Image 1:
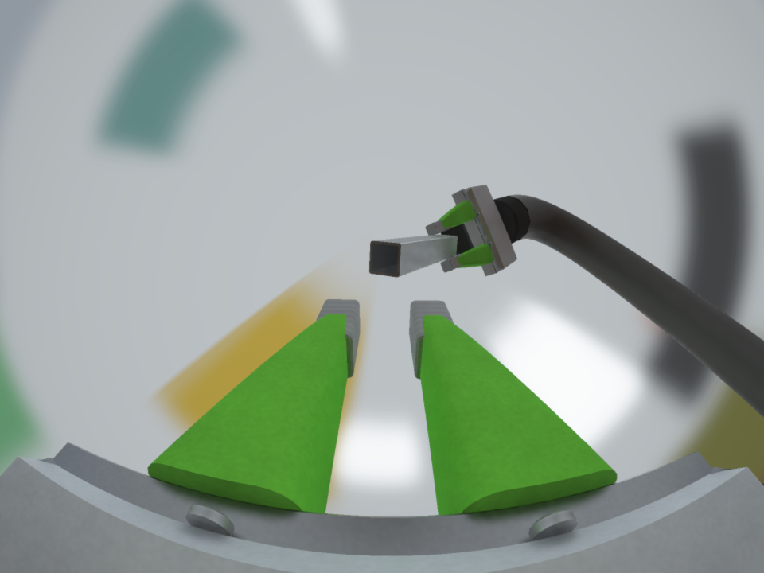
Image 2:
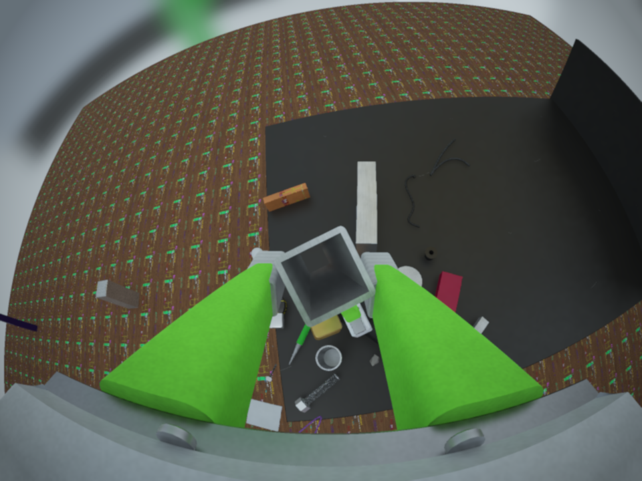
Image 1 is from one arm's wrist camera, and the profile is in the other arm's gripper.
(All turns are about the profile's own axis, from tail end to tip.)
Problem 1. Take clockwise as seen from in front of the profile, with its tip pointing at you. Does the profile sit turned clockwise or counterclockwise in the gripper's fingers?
Clockwise

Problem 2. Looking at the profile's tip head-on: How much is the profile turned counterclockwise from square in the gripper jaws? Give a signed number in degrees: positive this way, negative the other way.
-27

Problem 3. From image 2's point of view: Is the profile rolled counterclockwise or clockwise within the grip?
Counterclockwise
